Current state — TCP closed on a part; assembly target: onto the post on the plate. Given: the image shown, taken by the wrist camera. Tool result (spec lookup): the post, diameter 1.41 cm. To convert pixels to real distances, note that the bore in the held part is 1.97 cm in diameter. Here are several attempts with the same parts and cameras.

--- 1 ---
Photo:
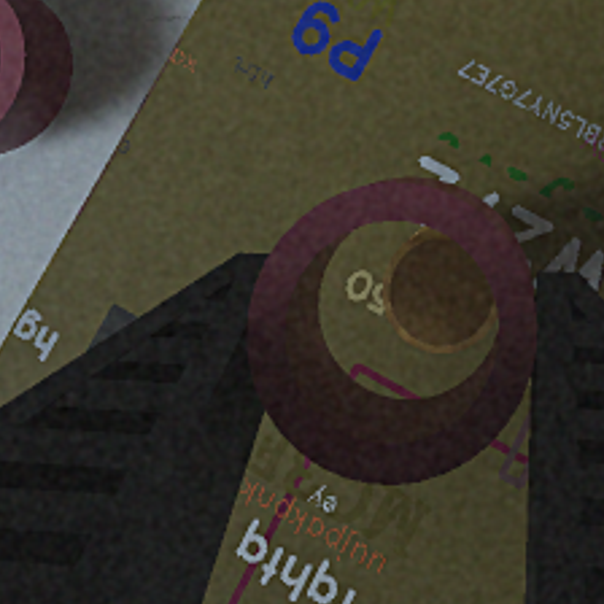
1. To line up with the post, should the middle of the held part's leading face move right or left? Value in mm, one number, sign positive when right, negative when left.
3
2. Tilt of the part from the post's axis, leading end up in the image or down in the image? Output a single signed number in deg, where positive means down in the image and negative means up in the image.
0
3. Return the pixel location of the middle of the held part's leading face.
(410, 303)

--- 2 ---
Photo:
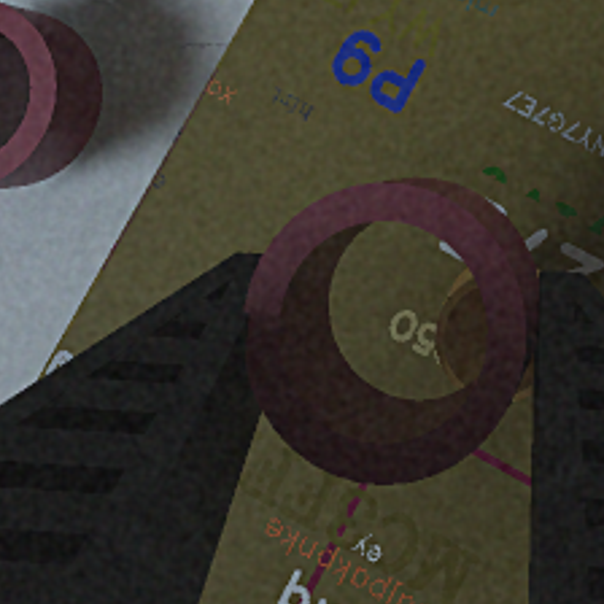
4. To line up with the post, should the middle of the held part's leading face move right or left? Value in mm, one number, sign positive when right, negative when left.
9
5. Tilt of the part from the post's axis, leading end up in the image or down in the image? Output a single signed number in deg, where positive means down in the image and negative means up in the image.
0
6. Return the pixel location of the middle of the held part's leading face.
(417, 303)

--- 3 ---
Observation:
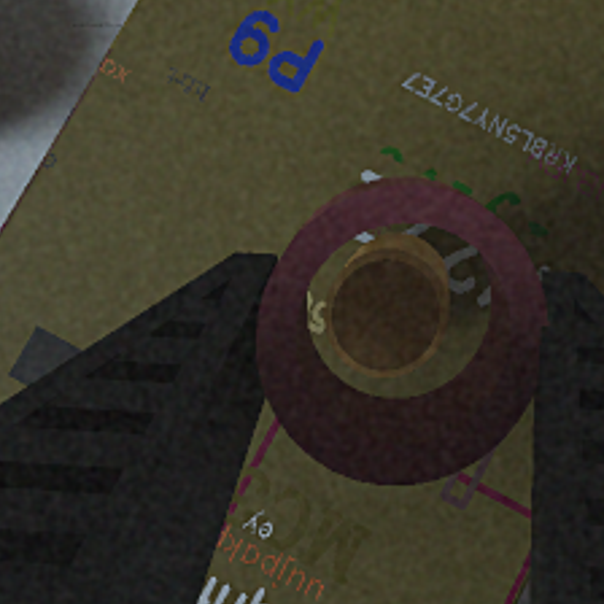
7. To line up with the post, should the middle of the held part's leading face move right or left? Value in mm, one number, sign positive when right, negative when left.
-2
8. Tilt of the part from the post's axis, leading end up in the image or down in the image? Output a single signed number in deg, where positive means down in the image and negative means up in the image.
-1
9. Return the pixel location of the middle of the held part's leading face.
(400, 302)
